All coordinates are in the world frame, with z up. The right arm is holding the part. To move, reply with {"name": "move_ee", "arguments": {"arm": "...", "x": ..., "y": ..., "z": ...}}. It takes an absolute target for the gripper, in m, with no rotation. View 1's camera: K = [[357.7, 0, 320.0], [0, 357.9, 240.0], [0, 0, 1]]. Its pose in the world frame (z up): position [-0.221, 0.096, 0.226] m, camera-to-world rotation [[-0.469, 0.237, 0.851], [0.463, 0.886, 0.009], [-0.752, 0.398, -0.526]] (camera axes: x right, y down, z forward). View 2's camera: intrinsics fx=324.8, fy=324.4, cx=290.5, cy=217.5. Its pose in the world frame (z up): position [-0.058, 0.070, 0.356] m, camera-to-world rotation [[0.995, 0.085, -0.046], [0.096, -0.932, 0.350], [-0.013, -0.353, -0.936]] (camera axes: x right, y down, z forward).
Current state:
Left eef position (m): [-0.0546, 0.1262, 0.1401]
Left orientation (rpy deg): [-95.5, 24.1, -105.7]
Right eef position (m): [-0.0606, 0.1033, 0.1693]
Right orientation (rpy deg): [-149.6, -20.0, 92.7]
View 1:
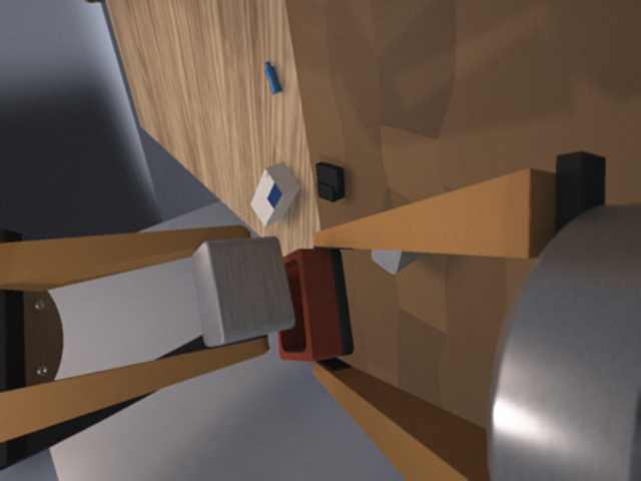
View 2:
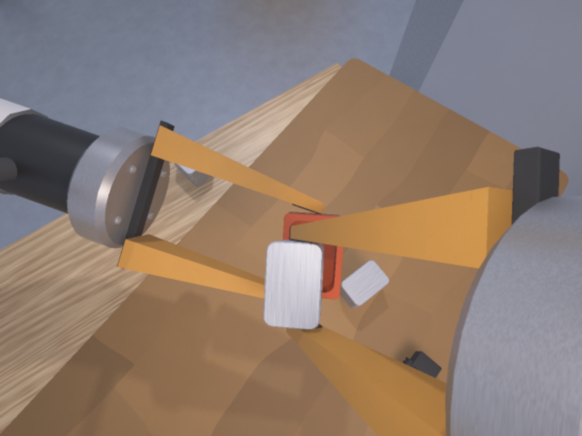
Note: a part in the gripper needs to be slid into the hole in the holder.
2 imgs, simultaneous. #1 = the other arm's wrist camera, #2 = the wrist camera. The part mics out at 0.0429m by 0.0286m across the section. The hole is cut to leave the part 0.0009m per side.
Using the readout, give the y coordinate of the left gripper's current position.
0.1262 m
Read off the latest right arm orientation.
[-149.6, -20.0, 92.7]
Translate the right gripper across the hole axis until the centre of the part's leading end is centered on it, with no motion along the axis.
{"name": "move_ee", "arguments": {"arm": "right", "x": -0.0537, "y": 0.1130, "z": 0.1739}}
